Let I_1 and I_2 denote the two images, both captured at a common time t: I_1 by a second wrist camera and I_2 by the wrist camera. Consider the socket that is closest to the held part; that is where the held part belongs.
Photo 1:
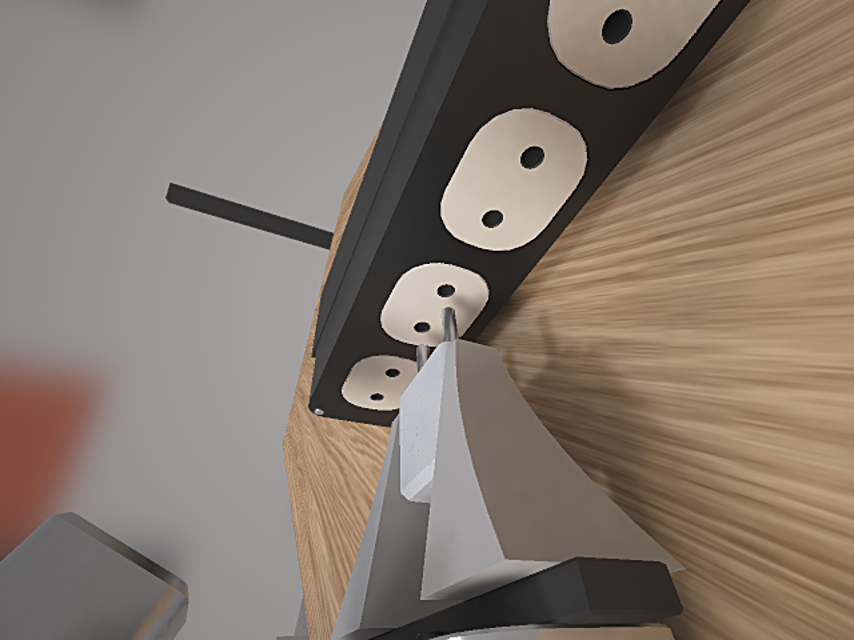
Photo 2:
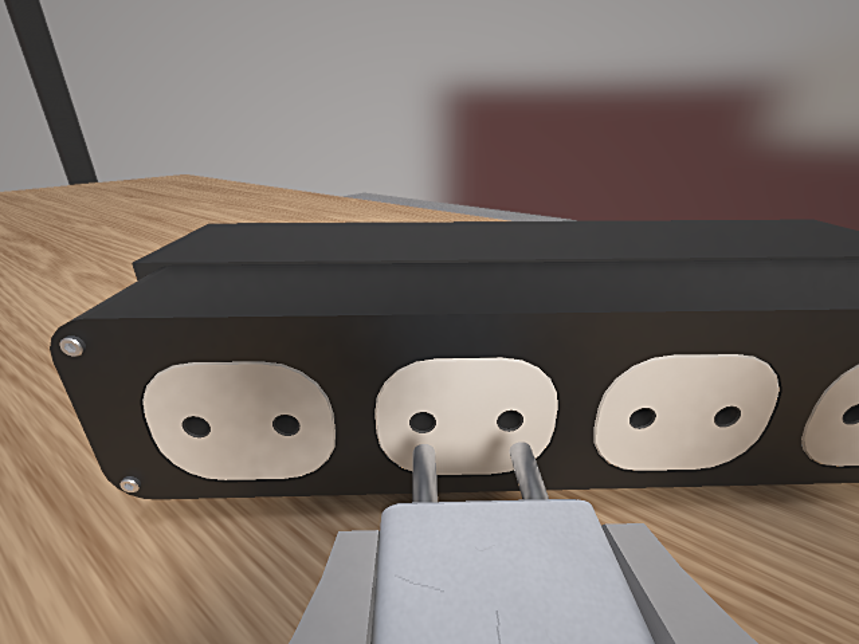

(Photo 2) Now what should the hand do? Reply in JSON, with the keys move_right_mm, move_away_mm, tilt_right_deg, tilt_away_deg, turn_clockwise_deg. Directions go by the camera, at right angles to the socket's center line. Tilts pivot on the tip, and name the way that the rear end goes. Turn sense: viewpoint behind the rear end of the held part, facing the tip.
{"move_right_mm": -0.1, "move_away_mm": 0.3, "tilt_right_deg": 0, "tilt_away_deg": 0, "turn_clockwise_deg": 0}

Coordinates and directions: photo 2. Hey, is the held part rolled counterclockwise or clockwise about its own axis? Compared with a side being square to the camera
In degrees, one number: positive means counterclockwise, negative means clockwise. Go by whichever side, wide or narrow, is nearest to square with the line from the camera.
-10

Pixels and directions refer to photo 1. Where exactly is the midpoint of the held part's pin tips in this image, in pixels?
(434, 329)

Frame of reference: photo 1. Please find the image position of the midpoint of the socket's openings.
(433, 310)

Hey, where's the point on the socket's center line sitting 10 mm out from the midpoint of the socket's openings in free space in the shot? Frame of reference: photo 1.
(435, 332)

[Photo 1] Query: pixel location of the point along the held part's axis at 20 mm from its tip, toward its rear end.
(439, 382)

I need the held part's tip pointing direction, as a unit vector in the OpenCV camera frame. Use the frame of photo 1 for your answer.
[-0.06, -0.74, 0.67]

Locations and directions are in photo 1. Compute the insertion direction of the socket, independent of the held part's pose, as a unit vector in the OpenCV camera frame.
[-0.06, -0.74, 0.67]

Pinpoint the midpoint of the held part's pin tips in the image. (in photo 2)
(471, 449)

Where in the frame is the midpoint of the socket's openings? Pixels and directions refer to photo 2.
(466, 421)

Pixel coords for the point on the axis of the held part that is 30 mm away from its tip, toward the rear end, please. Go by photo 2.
(499, 607)

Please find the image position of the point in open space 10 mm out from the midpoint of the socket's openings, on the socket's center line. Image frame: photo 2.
(472, 454)

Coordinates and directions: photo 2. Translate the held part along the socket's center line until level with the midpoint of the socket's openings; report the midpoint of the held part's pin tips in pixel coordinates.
(467, 420)

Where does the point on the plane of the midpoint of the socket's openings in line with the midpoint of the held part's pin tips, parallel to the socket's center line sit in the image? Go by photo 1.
(432, 309)
